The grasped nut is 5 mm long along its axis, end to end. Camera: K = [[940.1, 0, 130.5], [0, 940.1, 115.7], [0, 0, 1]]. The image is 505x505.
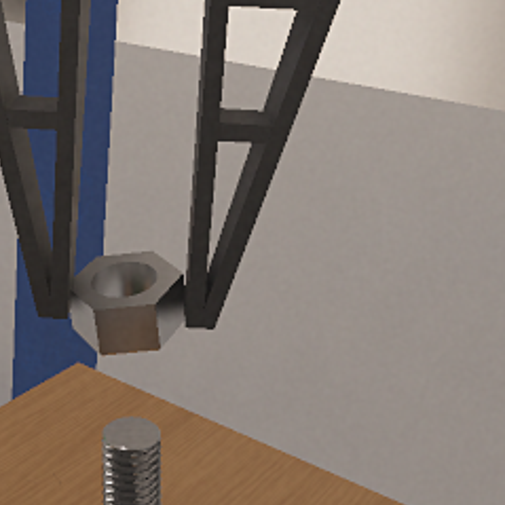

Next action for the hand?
Tilt the grasped nut's back end 6.2 degrees right and 7.0 degrees away from the camera, pivoting on its leading end. Then slide it straight on.
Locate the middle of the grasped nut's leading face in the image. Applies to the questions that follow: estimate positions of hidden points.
(130, 325)
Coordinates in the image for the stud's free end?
(131, 431)
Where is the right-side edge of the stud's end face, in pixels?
(160, 431)
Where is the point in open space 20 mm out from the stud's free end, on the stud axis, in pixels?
(128, 242)
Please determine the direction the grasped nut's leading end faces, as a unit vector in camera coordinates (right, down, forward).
[0.12, 0.93, 0.36]
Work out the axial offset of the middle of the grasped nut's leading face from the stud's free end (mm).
12
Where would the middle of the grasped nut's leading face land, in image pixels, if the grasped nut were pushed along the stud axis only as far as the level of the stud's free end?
(131, 432)
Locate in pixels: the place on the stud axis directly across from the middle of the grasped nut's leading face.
(129, 324)
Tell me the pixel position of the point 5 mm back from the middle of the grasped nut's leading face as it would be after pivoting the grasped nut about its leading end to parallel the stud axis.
(130, 276)
